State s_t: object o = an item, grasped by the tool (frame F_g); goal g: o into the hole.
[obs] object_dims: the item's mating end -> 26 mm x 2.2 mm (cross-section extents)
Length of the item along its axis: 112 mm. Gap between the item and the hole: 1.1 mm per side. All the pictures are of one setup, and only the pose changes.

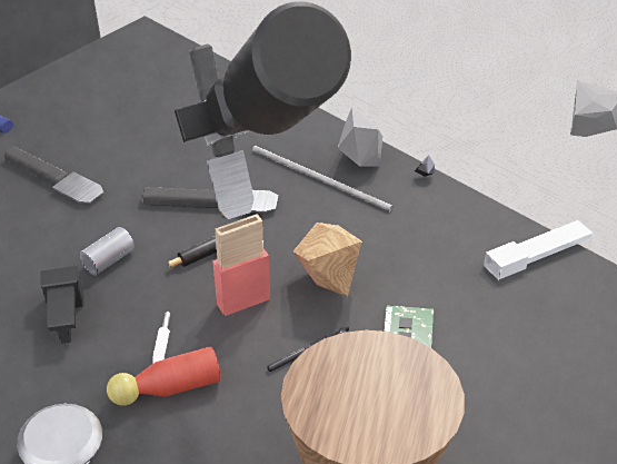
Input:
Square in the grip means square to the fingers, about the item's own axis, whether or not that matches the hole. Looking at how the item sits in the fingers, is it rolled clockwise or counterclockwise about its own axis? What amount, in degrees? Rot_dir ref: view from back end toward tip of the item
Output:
counterclockwise, 4 deg
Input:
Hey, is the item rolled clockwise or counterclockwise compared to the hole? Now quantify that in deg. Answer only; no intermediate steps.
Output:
counterclockwise, 1 deg
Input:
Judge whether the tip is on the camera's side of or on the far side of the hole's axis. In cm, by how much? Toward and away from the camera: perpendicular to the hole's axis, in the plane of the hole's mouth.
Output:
far side, 0.32 cm
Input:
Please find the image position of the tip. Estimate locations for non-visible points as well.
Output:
(239, 215)
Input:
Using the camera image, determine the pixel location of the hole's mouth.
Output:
(238, 224)
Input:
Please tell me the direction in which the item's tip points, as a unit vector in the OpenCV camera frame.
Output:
[0.25, 0.92, 0.30]
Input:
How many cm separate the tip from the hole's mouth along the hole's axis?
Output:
0.50 cm

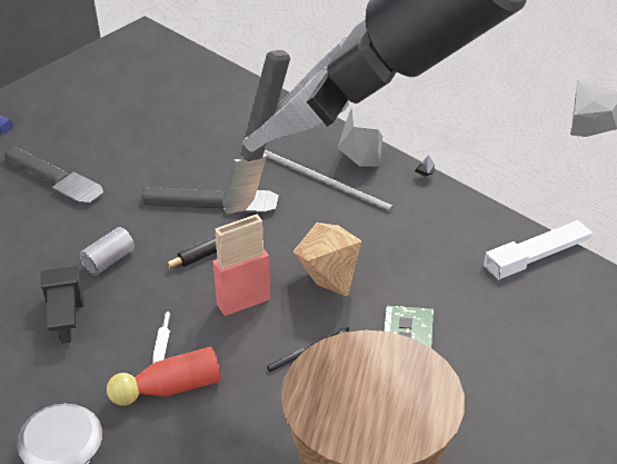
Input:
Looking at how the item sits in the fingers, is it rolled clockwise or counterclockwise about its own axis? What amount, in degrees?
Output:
clockwise, 30 deg
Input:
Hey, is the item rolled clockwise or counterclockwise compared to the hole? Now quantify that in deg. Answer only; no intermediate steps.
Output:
counterclockwise, 13 deg
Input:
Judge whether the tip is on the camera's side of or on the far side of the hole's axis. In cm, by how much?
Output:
far side, 0.31 cm
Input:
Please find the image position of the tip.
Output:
(236, 211)
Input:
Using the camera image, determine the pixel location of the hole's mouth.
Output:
(238, 224)
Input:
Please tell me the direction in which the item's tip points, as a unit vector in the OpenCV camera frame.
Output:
[-0.19, 0.73, 0.66]
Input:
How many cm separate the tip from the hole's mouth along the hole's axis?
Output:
0.88 cm

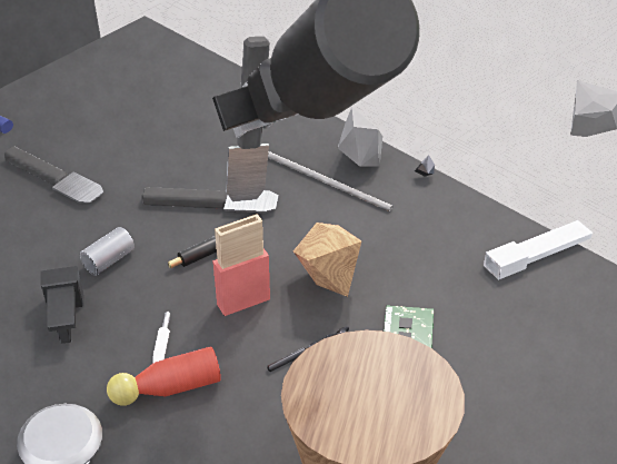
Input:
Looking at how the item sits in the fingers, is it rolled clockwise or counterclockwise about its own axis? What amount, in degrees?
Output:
clockwise, 12 deg
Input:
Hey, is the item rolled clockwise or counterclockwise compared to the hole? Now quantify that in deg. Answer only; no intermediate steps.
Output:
clockwise, 12 deg
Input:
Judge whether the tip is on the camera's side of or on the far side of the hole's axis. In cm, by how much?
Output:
far side, 0.11 cm
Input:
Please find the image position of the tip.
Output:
(244, 200)
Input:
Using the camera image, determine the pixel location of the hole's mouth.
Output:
(238, 224)
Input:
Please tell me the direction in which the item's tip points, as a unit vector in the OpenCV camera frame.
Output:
[-0.01, 0.69, 0.72]
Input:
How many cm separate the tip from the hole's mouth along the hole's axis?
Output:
1.96 cm

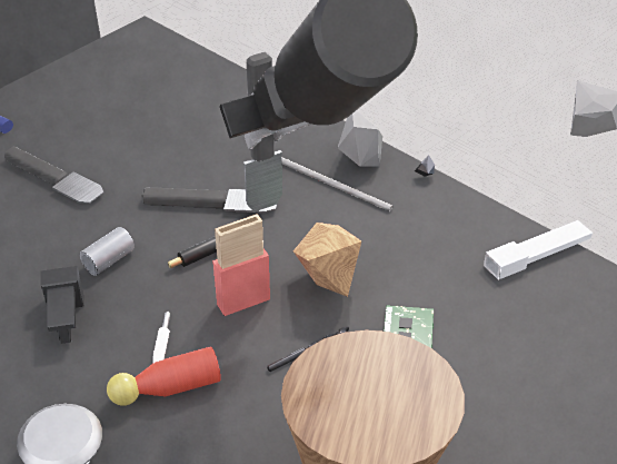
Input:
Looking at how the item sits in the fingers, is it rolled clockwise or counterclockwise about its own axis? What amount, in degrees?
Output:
counterclockwise, 2 deg
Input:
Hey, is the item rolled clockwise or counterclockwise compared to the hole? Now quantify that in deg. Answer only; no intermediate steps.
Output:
0 deg
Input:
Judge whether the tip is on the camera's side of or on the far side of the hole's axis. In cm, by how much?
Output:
far side, 0.47 cm
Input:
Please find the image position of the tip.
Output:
(264, 208)
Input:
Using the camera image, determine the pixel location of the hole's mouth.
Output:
(238, 224)
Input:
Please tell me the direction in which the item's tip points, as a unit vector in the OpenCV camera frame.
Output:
[0.10, 0.65, 0.75]
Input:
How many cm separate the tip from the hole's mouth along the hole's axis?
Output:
0.90 cm

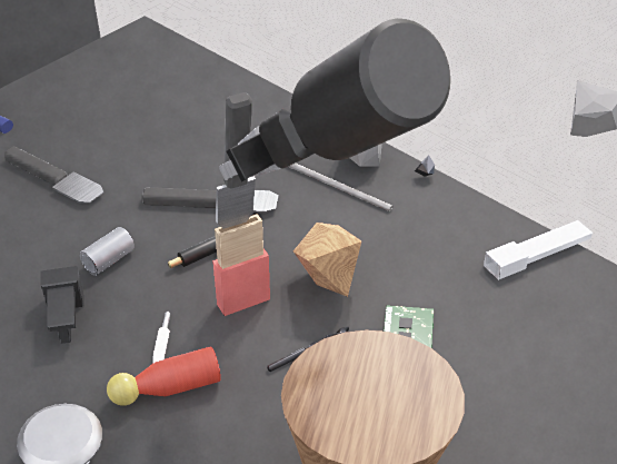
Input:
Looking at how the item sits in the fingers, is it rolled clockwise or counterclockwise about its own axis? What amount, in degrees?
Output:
clockwise, 17 deg
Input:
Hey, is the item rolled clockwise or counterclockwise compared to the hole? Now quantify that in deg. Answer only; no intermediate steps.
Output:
clockwise, 3 deg
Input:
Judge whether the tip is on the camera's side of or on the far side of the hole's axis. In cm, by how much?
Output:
camera's side, 0.08 cm
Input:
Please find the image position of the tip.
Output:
(234, 225)
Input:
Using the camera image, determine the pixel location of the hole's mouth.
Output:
(238, 224)
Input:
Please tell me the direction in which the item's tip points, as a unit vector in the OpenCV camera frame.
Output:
[0.03, 0.51, 0.86]
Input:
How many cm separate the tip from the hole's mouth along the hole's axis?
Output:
0.07 cm

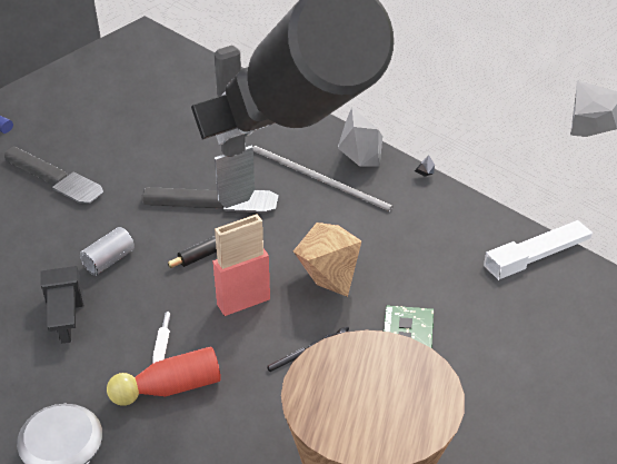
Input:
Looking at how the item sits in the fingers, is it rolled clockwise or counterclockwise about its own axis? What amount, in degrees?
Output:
0 deg
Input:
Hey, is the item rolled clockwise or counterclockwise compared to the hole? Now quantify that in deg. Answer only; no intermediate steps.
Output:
0 deg
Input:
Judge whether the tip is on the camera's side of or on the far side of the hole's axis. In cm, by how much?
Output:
0.00 cm
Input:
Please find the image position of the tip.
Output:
(237, 204)
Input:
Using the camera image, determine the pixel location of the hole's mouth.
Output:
(238, 224)
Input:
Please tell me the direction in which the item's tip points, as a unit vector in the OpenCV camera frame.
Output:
[0.10, 0.65, 0.75]
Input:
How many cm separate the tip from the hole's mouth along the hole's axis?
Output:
1.77 cm

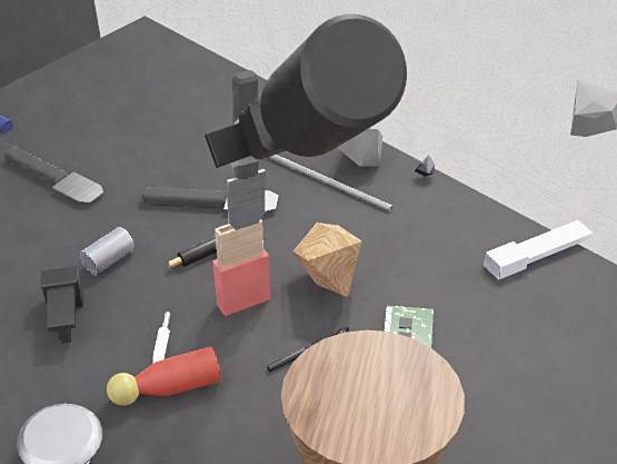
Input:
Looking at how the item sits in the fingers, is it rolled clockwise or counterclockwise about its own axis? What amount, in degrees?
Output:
0 deg
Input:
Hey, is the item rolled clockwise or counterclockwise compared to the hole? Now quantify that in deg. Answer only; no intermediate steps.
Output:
0 deg
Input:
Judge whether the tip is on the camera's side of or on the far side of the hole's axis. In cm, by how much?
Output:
camera's side, 1.07 cm
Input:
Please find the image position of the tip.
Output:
(246, 226)
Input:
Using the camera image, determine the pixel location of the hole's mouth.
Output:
(238, 224)
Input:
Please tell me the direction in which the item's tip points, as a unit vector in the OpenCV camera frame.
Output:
[0.06, 0.65, 0.75]
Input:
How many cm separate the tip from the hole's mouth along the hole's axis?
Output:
0.70 cm

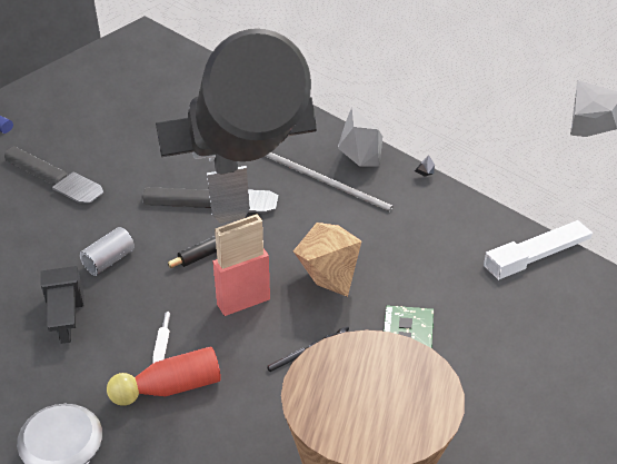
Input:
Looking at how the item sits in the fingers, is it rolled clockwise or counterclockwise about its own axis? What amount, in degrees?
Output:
0 deg
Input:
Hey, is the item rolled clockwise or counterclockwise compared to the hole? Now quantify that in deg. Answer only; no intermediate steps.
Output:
clockwise, 14 deg
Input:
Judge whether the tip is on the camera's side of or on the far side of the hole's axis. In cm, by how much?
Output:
far side, 0.23 cm
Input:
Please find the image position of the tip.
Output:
(231, 220)
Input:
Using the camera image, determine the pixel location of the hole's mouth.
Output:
(238, 224)
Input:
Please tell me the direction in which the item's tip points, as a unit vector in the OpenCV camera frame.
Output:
[0.13, 0.66, 0.74]
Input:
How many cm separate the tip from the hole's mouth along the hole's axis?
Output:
0.22 cm
